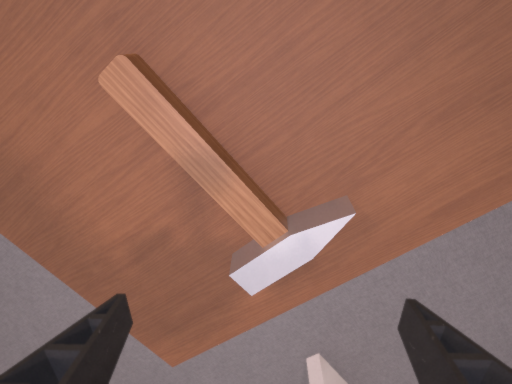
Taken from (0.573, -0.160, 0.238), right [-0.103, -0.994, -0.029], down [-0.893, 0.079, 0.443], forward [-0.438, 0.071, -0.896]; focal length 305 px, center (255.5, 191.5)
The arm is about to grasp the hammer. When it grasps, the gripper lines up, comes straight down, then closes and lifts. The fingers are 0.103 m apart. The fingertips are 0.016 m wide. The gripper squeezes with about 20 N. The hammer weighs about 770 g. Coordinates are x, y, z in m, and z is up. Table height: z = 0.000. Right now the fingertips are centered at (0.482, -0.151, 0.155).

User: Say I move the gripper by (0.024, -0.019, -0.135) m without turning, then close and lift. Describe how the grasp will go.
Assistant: A finger hits the hammer on the way in.

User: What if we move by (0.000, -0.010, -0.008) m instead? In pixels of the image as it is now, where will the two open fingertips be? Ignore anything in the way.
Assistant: (160, 292) and (418, 296)

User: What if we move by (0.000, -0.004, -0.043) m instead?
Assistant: (170, 241) and (374, 244)
